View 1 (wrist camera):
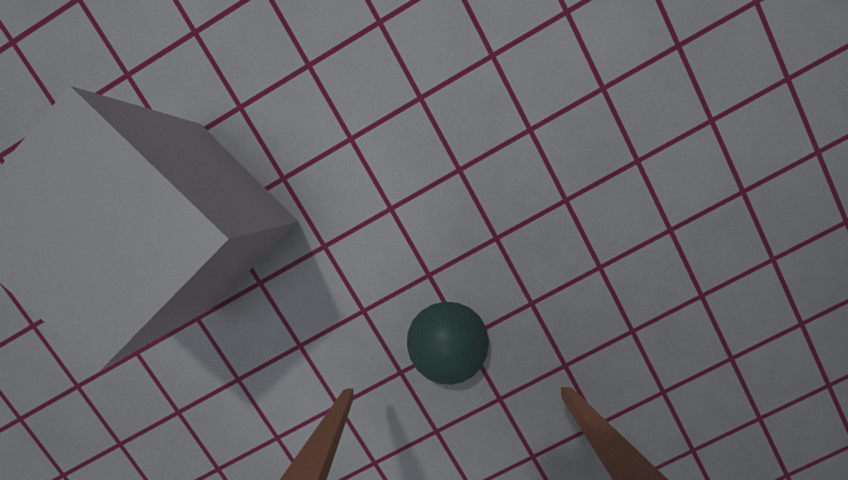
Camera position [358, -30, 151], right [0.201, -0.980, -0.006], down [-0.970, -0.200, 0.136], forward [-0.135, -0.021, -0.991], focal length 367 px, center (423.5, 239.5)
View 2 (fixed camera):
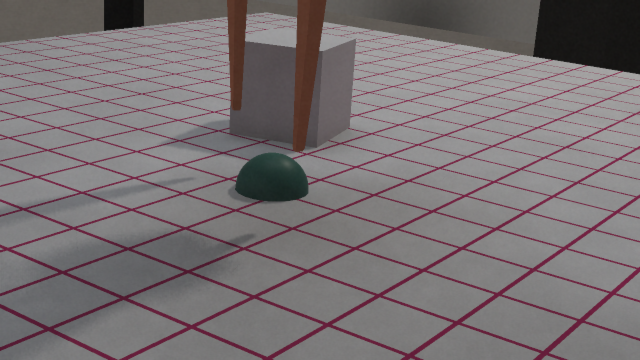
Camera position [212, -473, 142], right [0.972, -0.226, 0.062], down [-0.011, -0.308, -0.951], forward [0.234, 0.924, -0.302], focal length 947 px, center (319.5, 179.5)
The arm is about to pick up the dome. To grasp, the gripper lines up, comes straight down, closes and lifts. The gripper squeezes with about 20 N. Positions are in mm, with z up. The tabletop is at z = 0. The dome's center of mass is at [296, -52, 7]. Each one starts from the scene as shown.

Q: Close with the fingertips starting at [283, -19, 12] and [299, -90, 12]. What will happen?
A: It slips out of the fingers as they lift.

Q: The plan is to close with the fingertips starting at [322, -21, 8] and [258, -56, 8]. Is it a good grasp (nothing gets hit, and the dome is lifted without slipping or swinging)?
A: No.
